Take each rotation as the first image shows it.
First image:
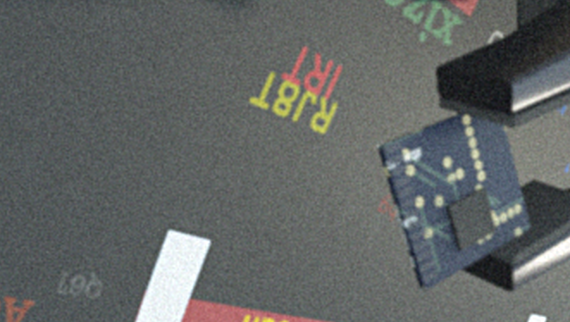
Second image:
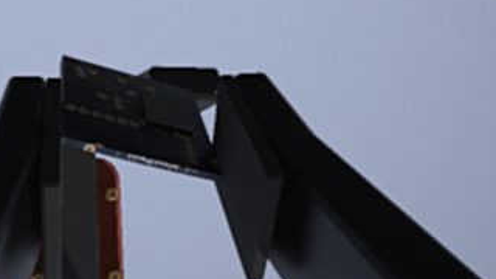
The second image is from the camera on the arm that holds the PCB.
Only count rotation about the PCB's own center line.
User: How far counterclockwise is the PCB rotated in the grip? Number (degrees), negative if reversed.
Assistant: 17.7

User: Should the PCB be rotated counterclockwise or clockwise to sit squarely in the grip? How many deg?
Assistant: 17.7° clockwise
